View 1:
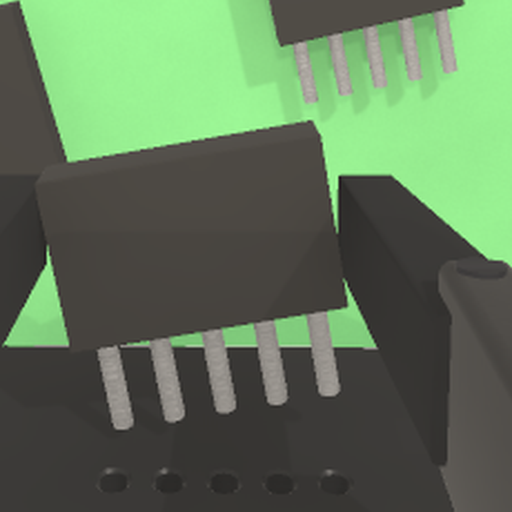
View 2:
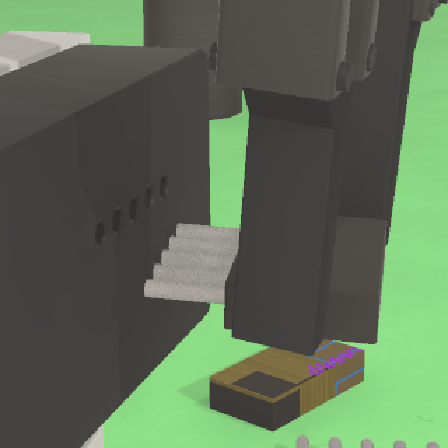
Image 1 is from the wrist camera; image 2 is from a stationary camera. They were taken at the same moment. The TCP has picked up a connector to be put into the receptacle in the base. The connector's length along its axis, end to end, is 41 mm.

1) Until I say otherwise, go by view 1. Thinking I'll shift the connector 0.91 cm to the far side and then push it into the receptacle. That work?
No. That move goes the wrong way. Tilt the connector's rear end 10 degrees right and 2 degrees to the near side, pivoting on its leading end. Shift the connector 0.91 cm to the near side. Then guide it straight in.
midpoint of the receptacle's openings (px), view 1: (224, 480)
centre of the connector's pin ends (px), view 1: (226, 407)
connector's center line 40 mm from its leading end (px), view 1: (178, 158)
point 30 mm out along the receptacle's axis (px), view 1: (225, 289)
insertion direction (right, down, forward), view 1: [0.00, 0.98, 0.21]
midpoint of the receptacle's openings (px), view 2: (134, 209)
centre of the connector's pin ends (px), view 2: (162, 257)
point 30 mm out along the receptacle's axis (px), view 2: (285, 223)
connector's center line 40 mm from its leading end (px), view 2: (375, 277)
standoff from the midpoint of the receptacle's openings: 0.58 cm
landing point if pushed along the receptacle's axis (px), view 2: (134, 254)
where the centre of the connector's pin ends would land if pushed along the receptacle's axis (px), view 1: (225, 441)
